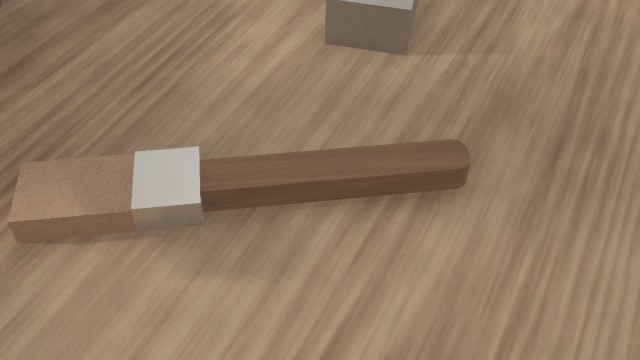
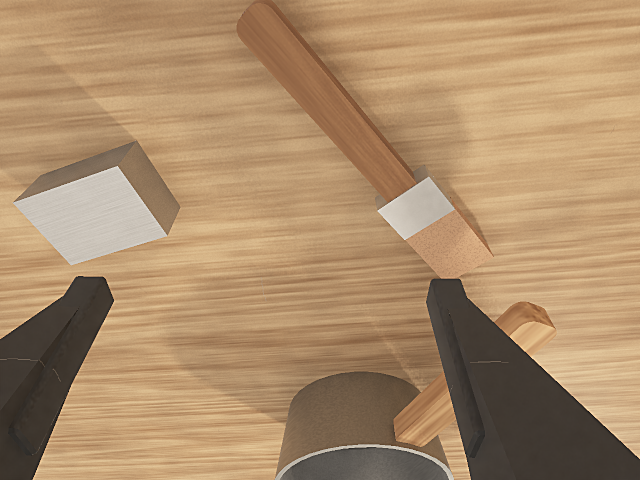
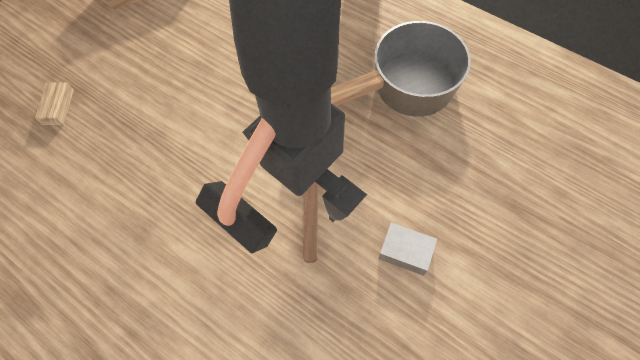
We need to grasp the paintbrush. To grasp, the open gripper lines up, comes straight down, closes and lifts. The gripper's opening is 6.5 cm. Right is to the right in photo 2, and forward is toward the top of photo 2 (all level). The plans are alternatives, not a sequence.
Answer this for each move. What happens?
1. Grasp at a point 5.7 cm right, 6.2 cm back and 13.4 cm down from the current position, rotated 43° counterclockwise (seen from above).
It's held firmly, and lifts cleanly.
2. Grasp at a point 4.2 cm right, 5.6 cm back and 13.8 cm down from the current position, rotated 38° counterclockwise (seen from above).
It's held firmly, and lifts cleanly.
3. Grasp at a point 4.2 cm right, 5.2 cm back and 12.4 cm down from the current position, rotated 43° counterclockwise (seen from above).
The fingers miss it, and close on air.
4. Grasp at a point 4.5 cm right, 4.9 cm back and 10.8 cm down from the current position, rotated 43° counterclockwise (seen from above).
The fingers miss it, and close on air.
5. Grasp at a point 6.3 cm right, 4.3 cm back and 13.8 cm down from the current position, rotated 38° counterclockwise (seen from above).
It's held firmly, and lifts cleanly.
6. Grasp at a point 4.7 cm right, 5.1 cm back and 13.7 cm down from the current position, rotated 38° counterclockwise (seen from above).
It's held firmly, and lifts cleanly.
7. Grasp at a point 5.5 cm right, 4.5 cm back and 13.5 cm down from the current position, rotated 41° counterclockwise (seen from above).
It's held firmly, and lifts cleanly.
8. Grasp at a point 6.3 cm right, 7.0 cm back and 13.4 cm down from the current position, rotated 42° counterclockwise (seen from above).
It's held firmly, and lifts cleanly.
